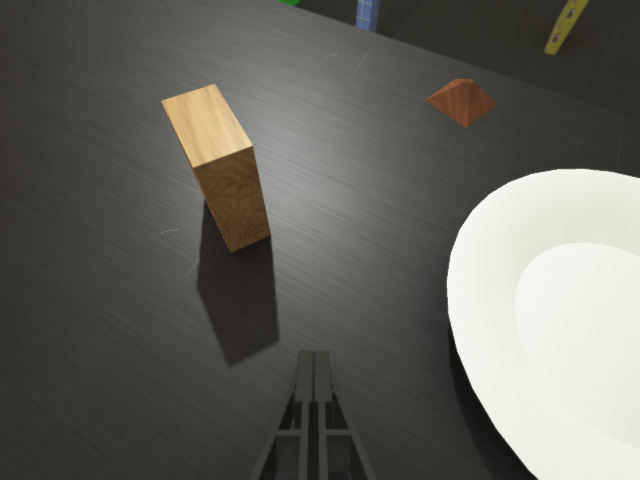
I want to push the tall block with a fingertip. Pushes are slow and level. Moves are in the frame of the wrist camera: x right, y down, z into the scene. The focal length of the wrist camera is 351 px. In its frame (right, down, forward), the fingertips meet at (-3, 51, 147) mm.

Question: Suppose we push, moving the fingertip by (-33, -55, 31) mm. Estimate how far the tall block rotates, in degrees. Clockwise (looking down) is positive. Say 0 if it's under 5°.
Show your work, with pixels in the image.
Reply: The push goes from (313, 362) to (248, 232).
In the image, it goes mostly up.
The center of mass is at (223, 177). Projected to the push's height, it's at (234, 209).
The push's line passes through the center of mass.
Pushing up, through the center of mass, slides it with almost no turn.
Answer: 0
